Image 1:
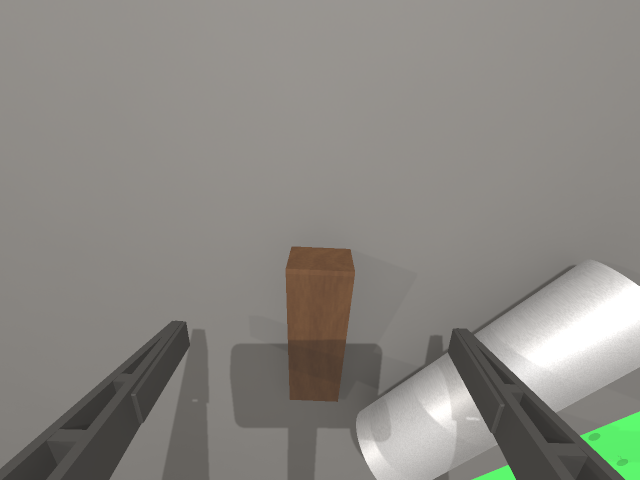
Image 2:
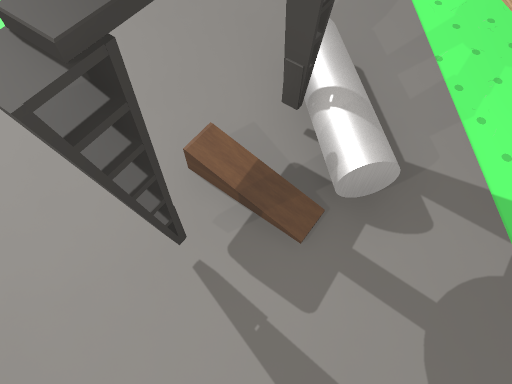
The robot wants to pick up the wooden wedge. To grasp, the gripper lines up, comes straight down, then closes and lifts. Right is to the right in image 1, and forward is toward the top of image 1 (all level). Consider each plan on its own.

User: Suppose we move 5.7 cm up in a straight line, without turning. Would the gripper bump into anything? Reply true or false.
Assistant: false

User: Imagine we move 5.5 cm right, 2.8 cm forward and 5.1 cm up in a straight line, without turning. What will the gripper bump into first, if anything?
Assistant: Nothing

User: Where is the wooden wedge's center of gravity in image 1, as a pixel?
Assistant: (317, 320)

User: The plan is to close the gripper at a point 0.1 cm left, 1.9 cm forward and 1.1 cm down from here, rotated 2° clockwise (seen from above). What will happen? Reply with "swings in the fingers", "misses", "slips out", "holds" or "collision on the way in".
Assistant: holds

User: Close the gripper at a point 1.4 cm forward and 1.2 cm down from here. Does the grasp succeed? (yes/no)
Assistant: yes

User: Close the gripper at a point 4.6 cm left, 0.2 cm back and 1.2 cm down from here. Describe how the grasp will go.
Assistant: A finger hits the wooden wedge on the way in.

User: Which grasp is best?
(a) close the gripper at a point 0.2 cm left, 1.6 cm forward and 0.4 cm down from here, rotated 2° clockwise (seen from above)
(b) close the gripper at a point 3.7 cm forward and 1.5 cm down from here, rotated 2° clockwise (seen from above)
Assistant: (a)

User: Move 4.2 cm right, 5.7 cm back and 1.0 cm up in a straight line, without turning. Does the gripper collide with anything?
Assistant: Yes

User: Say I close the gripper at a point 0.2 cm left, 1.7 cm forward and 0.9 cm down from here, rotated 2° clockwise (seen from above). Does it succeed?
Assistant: Yes

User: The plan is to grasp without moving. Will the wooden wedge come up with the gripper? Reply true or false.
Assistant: false

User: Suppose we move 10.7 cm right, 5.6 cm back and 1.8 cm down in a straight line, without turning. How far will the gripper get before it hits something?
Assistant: About 0.4 cm

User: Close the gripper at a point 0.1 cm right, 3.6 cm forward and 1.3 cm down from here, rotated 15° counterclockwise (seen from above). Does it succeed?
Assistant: No

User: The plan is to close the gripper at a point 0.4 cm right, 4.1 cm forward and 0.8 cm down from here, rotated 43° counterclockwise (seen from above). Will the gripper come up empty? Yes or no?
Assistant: Yes

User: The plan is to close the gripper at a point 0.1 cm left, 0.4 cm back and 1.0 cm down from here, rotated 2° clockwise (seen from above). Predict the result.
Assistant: A finger hits the steel rod on the way in.

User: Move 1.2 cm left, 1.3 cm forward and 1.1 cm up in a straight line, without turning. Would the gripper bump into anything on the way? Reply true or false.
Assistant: false

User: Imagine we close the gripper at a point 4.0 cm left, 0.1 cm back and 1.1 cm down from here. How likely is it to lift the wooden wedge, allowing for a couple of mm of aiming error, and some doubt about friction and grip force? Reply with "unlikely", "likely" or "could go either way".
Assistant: could go either way
